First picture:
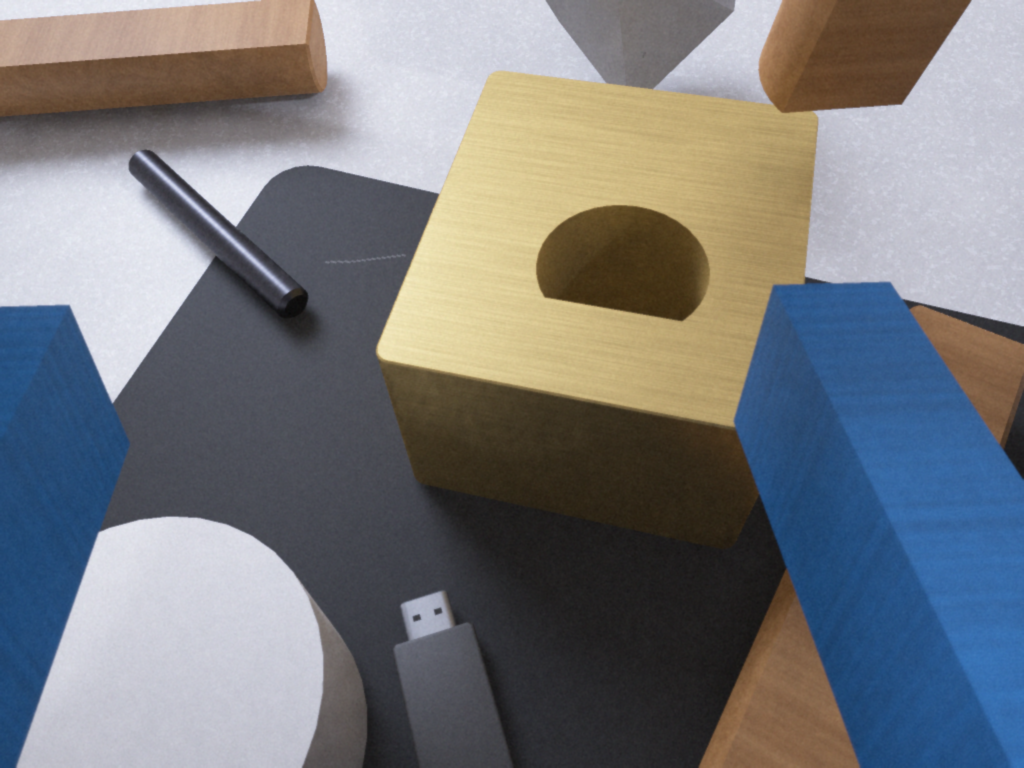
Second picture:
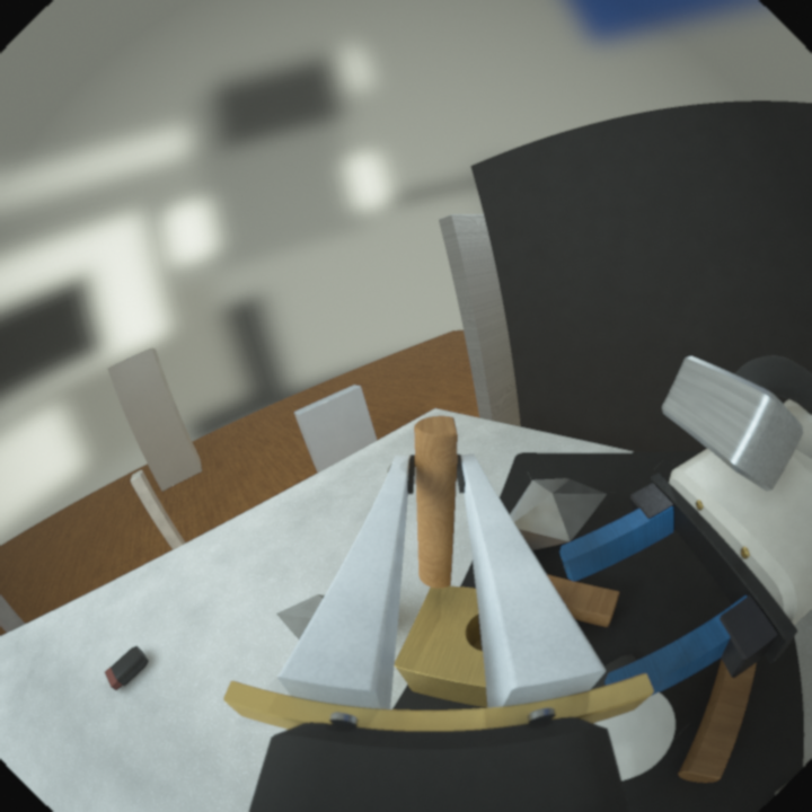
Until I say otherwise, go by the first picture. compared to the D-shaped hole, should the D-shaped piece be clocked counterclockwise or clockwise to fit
clockwise
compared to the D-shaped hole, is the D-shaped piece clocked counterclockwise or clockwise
counterclockwise
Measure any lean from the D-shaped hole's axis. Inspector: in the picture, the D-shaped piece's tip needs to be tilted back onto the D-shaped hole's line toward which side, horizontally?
Right
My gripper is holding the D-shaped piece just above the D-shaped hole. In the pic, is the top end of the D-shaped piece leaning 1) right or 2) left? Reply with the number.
1
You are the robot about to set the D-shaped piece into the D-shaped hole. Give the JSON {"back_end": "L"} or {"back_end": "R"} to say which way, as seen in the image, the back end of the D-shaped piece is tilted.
{"back_end": "R"}
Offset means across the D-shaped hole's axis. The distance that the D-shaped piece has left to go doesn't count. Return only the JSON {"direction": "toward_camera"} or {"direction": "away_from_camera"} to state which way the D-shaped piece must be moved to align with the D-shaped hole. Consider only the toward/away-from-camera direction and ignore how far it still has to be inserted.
{"direction": "toward_camera"}
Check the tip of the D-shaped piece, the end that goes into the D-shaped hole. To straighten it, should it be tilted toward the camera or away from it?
Toward the camera
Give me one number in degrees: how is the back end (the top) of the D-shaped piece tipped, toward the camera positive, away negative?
+9°
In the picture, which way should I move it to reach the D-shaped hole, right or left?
left
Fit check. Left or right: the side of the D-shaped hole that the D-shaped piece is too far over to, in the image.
Right
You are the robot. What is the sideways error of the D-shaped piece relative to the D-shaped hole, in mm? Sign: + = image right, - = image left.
+24 mm
